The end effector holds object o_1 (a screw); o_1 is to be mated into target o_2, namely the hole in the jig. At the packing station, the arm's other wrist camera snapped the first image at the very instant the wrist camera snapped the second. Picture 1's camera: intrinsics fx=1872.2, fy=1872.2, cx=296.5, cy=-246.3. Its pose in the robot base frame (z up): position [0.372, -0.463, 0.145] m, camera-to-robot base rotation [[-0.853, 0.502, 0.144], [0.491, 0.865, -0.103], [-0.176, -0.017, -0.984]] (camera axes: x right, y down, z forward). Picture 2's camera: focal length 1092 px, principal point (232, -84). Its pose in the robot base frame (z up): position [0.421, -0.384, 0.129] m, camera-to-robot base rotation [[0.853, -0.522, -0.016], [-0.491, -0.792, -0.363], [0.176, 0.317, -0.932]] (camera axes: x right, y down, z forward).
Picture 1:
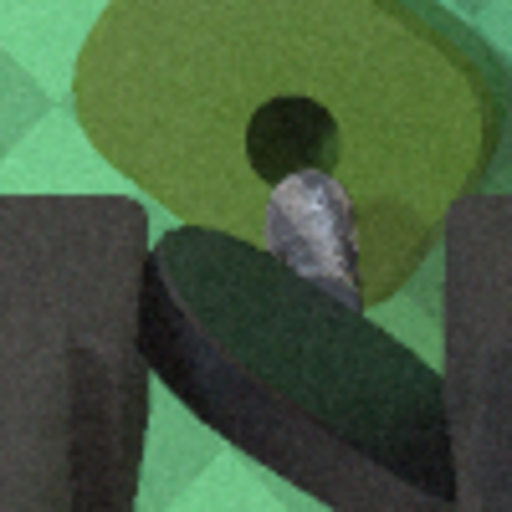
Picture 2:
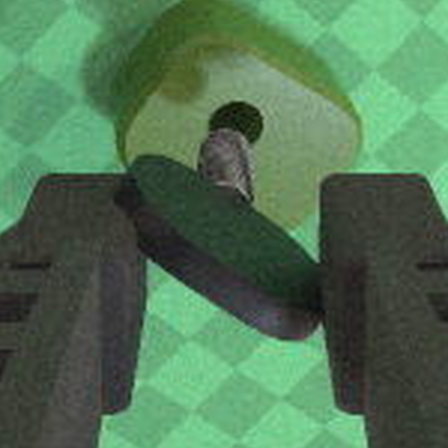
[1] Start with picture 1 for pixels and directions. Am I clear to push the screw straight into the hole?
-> Not yet. Tilt the screw's tail end 10.0 deg left and 9.9 deg up in the image, pivoting on its leading end. Move the screw 3.0 mm left and 2.6 mm up in the image. Then push it straight in.
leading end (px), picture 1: (310, 212)
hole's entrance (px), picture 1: (292, 143)
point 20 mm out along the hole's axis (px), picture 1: (234, 204)
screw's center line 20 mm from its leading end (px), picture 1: (313, 354)
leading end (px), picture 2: (225, 153)
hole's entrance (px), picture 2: (235, 127)
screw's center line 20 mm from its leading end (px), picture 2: (223, 231)
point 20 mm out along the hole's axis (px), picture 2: (269, 221)
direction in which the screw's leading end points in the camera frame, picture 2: [0.00, -0.15, 0.99]
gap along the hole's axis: 9.9 mm
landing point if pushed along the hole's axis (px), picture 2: (211, 110)
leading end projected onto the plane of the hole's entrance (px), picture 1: (334, 180)
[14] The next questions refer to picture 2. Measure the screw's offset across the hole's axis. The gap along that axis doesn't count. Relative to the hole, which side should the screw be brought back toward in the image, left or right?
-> Right
